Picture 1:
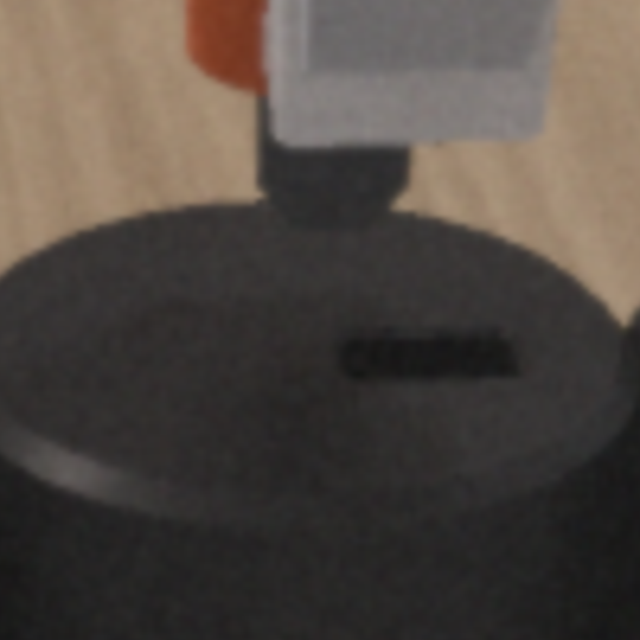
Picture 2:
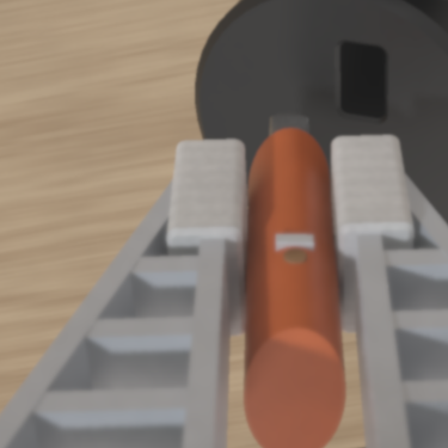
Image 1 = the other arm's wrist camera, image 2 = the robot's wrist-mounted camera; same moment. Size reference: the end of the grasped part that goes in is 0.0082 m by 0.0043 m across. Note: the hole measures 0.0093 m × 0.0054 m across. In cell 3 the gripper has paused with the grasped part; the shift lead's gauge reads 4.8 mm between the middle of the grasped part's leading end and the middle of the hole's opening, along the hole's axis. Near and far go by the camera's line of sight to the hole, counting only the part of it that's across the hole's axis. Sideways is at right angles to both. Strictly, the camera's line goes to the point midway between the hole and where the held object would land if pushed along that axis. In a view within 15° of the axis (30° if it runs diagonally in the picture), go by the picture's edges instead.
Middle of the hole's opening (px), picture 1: [429, 352]
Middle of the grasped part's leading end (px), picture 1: [329, 215]
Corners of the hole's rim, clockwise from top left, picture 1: [337, 331], [507, 328], [524, 373], [348, 377]
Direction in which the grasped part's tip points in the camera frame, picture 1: [0.01, 0.67, 0.74]
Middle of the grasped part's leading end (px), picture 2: [287, 128]
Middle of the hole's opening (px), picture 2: [361, 82]
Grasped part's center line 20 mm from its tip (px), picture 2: [290, 232]
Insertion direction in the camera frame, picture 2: [0.35, -0.50, 0.79]
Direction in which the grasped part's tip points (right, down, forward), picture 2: [-0.02, -0.55, 0.84]
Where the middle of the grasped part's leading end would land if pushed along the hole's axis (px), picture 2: [302, 109]
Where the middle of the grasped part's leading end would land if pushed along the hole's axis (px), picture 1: [327, 294]
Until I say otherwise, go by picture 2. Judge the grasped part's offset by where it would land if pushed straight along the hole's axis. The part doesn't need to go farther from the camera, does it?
No, it doesn't.
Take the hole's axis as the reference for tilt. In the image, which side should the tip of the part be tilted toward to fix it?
Right
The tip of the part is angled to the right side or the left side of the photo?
It is angled to the left side.
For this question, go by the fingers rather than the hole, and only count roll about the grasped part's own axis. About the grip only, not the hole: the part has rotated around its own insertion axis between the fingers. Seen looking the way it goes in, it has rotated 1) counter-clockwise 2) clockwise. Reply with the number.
2
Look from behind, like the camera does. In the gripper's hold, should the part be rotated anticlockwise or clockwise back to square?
It should be rotated anticlockwise by 3 degrees.
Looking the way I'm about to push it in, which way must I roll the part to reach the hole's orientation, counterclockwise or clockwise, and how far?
Counterclockwise, 3°.
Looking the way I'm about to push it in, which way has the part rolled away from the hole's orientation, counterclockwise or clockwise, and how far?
Clockwise, 3°.
